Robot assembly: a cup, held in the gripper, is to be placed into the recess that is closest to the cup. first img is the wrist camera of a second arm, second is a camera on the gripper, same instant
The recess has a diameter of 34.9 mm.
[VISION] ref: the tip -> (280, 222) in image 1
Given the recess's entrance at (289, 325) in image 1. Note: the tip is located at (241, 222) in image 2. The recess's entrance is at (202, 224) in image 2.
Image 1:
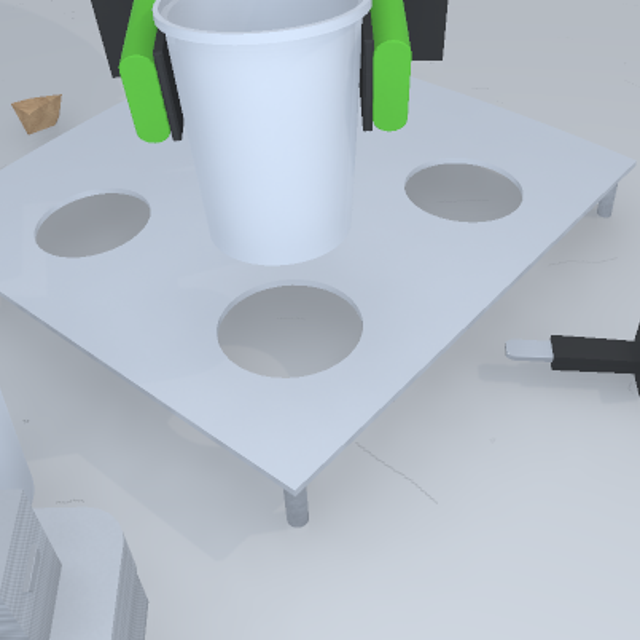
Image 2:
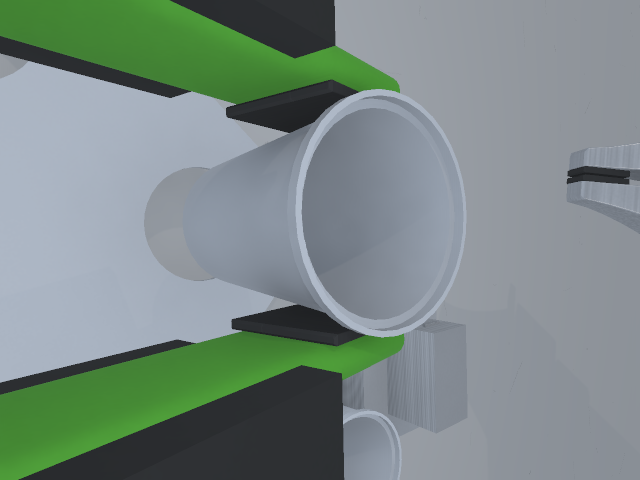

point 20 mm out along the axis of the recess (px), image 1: (284, 258)
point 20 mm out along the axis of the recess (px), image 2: (233, 222)
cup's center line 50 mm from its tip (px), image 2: (385, 214)
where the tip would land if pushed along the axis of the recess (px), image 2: (195, 225)
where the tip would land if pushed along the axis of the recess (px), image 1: (288, 319)
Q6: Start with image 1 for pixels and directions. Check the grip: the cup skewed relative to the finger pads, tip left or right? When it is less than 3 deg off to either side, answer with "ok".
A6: ok
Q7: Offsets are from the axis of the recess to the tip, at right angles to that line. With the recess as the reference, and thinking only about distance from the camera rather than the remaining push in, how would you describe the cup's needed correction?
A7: Closer to the camera
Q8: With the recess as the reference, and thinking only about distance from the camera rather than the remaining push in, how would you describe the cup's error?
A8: Further from the camera than the target
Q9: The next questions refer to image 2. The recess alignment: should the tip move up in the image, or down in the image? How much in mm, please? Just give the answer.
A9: up, 0.2 mm
